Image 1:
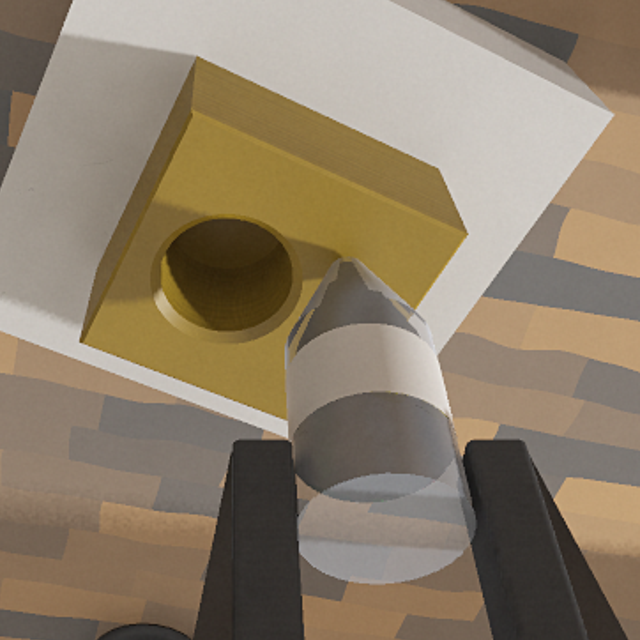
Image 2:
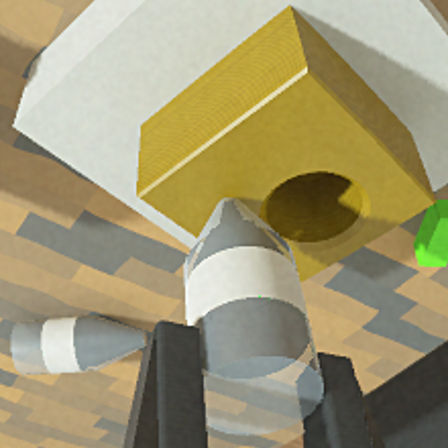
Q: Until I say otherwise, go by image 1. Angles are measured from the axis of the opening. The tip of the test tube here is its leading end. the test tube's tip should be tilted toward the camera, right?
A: no
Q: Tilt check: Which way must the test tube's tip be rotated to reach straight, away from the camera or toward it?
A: The tip must be rotated 7° away from the camera.
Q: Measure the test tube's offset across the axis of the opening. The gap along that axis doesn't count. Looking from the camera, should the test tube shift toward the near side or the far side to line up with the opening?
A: Far side
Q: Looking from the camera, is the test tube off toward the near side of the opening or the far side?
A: Near side
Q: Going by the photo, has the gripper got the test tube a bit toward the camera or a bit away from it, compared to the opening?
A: A bit toward the camera, 1.2 mm.
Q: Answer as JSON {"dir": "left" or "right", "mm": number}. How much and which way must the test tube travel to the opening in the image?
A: {"dir": "left", "mm": 22.0}
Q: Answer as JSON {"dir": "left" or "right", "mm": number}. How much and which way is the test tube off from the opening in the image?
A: {"dir": "right", "mm": 22.0}
